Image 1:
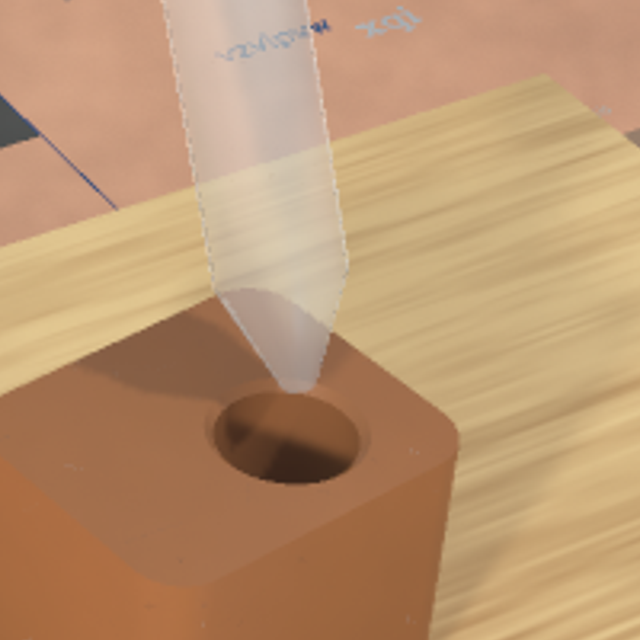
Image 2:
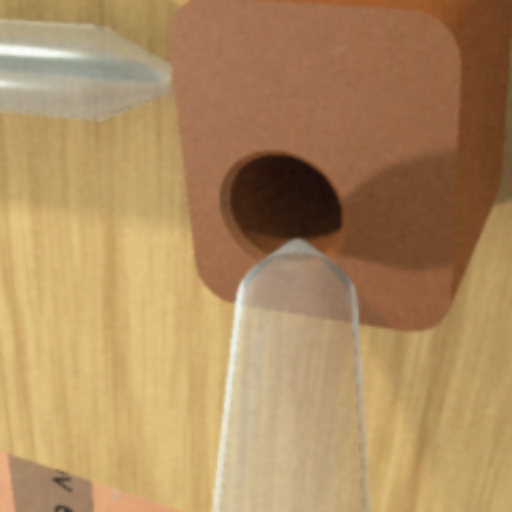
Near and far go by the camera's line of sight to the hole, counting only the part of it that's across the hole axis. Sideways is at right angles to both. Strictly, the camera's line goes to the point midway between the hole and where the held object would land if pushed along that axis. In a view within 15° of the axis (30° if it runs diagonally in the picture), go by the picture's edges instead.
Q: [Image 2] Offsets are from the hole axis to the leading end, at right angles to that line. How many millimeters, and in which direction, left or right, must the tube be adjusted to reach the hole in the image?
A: 9 mm, left
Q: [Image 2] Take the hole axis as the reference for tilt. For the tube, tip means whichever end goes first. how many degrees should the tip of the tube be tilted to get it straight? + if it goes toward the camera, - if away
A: +12°
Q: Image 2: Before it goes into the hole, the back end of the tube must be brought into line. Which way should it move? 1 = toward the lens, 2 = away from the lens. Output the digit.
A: 2
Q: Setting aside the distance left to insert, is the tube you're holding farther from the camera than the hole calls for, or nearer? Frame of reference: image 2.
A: Farther
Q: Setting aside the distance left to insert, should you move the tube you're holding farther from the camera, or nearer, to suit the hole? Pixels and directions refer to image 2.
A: Nearer
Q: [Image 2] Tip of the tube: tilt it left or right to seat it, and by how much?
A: Right by 15°
